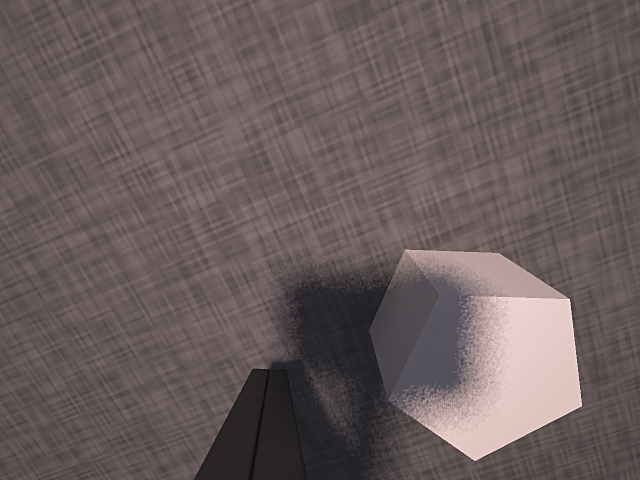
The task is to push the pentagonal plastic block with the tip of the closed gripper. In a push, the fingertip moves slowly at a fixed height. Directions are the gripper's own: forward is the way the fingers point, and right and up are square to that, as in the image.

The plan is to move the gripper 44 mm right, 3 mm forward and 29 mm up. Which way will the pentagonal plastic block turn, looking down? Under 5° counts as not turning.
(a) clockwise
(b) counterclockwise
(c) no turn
a

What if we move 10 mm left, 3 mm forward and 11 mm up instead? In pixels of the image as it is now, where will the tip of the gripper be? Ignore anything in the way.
(226, 342)

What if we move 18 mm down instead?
(272, 444)

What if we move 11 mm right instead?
(316, 390)

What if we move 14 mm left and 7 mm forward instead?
(218, 367)
